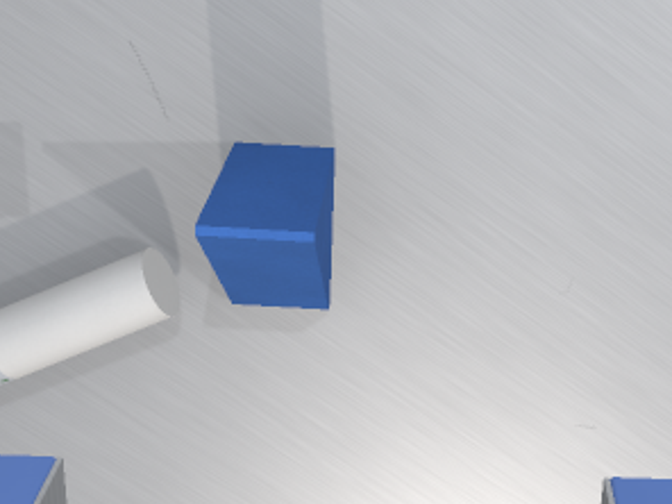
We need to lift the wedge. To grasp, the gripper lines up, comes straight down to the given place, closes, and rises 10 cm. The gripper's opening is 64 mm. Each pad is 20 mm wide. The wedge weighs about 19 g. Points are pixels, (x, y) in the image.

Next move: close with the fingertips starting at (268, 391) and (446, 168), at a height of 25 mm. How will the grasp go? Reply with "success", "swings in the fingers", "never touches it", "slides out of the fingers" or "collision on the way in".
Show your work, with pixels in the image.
Way in: clear.
The fingers overlap it by 7 mm from their tips.
They meet a corner or a slope.
That's too steep for friction to hold.
Answer: slides out of the fingers
